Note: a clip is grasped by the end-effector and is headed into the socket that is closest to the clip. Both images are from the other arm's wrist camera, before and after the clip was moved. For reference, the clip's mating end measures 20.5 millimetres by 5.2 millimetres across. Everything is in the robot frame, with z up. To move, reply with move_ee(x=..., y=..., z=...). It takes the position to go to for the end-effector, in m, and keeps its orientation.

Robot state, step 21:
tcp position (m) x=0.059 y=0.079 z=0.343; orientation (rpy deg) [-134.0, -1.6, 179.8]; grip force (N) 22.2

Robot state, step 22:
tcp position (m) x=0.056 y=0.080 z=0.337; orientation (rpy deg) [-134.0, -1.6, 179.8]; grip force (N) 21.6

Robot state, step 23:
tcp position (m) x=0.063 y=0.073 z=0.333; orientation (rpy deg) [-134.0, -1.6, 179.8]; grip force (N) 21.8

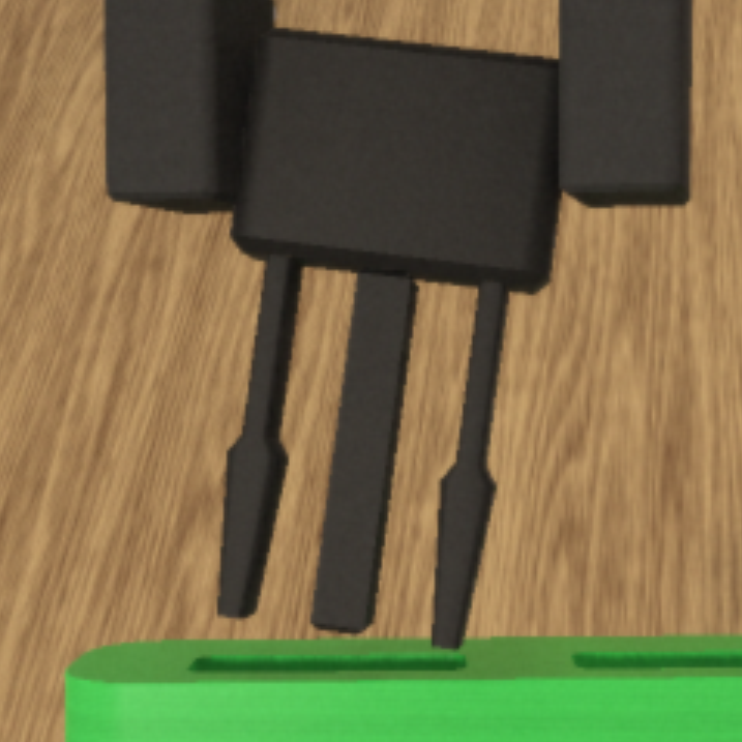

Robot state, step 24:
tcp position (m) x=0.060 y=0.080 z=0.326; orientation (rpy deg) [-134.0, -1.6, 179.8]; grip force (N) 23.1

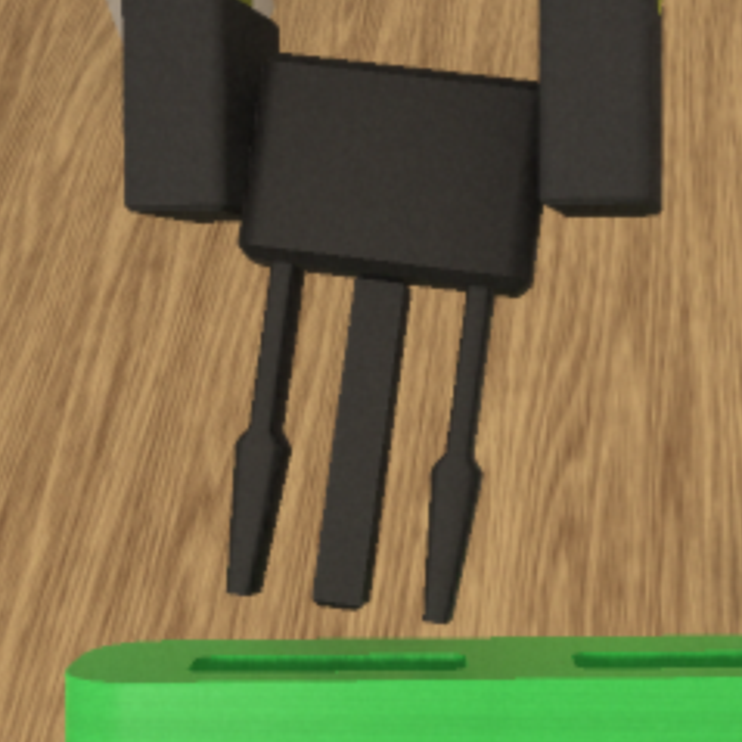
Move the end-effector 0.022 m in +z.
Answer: move_ee(x=0.060, y=0.080, z=0.348)
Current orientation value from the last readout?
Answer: [-134.0, -1.6, 179.8]
